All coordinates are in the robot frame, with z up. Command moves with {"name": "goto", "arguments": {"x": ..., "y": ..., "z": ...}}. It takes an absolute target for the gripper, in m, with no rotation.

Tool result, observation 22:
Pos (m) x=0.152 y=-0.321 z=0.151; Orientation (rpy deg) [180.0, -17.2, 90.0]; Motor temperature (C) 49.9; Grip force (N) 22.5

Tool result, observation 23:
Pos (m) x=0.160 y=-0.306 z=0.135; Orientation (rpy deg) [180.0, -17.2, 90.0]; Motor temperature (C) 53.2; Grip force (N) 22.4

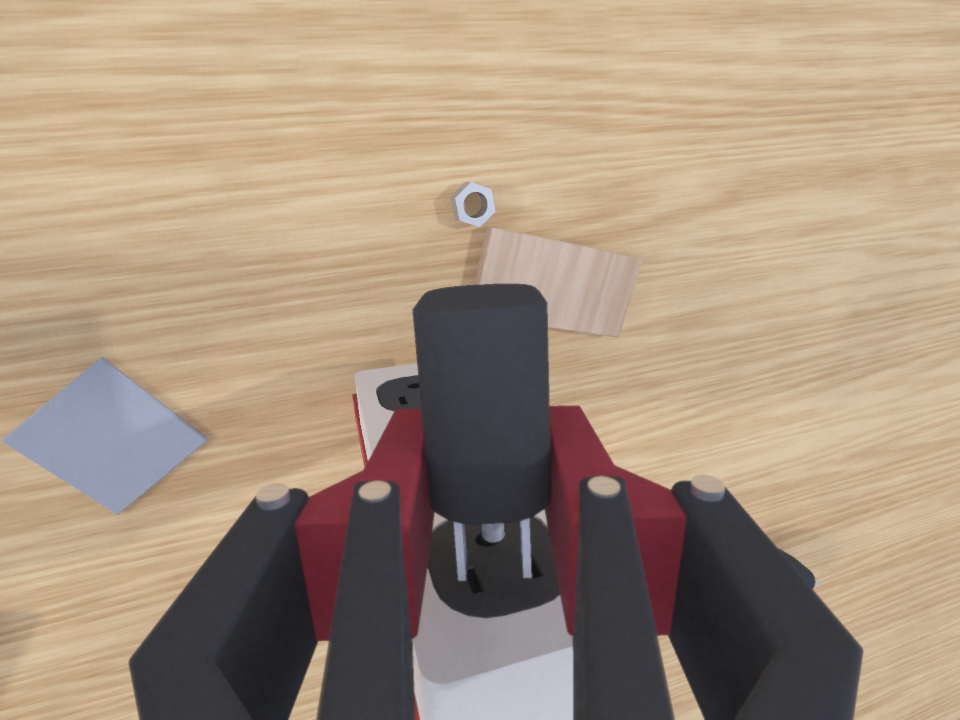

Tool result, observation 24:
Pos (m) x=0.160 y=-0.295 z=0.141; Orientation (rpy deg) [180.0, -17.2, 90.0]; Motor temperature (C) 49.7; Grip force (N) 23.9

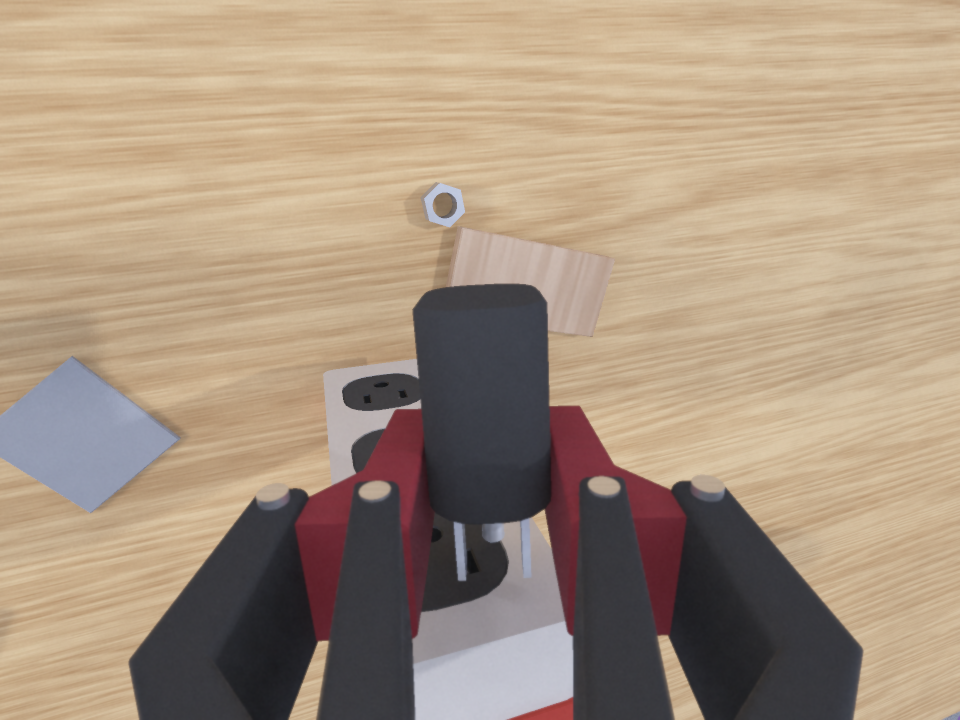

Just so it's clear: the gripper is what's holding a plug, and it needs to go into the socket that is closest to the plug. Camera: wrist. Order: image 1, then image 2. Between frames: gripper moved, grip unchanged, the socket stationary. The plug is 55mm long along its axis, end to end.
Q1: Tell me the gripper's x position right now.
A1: 0.160

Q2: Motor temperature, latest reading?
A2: 49.7 C

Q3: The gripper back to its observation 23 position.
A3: {"name": "goto", "arguments": {"x": 0.160, "y": -0.306, "z": 0.135}}
